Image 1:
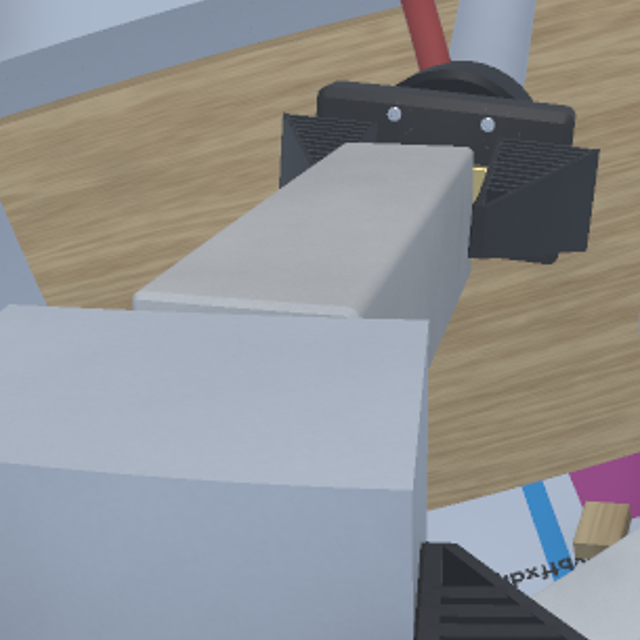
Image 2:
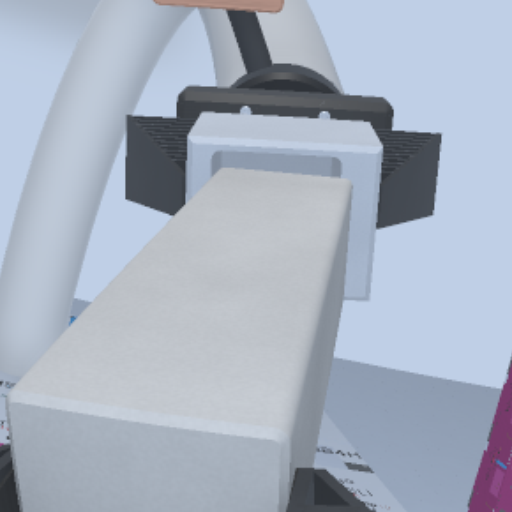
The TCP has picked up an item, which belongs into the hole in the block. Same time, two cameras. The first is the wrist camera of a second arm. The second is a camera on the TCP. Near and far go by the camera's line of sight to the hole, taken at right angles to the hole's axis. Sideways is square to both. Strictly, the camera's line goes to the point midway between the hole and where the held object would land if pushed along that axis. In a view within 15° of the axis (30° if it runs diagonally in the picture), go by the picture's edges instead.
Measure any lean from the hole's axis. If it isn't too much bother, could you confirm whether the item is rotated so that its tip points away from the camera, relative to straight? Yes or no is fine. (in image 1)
Yes

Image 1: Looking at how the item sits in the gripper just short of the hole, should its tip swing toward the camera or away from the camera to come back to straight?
Its tip should swing 4° toward the camera.

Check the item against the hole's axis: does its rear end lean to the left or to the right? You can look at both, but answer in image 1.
Right

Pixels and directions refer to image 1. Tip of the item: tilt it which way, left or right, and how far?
7° to the right

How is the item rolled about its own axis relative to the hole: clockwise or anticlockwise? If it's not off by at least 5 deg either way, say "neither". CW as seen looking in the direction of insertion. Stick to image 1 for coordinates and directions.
neither

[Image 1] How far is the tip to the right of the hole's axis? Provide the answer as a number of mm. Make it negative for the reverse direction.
-2

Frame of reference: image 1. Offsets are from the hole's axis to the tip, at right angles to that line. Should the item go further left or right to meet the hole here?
right

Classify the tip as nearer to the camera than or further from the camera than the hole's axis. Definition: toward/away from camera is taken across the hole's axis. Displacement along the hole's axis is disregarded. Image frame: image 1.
Further

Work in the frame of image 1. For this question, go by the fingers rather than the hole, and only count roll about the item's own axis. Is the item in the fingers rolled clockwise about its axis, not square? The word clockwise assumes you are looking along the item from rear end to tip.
Yes

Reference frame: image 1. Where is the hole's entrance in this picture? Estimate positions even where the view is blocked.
(237, 460)

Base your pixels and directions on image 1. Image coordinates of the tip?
(245, 413)

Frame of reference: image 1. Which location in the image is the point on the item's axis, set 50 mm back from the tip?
(323, 314)

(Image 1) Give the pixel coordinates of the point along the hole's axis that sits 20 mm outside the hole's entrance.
(262, 405)

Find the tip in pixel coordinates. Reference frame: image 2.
(281, 237)

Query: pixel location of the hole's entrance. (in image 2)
(273, 216)

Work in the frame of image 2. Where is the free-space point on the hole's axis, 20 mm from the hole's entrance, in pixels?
(272, 235)

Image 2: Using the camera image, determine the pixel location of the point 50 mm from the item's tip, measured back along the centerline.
(253, 297)

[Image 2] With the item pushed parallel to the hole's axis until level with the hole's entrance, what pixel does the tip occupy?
(281, 219)

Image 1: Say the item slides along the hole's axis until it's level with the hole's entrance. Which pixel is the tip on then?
(221, 464)
